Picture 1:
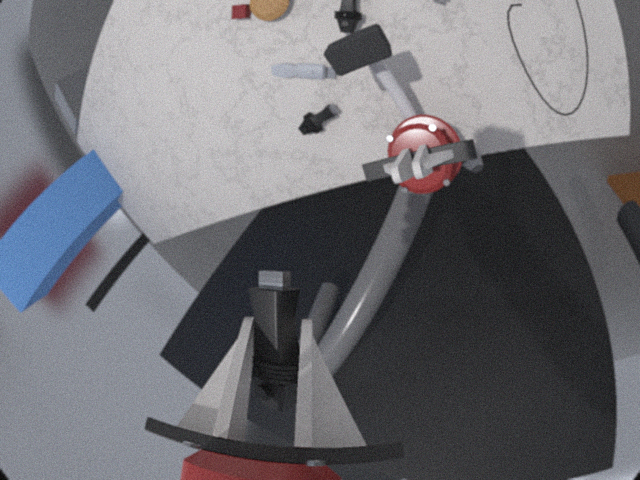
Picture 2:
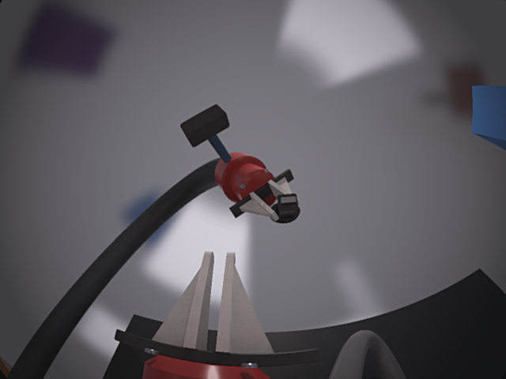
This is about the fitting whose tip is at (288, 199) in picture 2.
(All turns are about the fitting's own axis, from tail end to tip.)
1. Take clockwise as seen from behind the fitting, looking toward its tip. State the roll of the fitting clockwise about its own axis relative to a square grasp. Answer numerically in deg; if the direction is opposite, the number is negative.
-31
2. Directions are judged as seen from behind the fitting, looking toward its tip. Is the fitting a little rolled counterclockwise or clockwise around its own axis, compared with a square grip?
counterclockwise
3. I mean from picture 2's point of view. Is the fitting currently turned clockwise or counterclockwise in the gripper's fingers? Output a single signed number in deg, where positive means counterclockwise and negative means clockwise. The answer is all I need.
-31
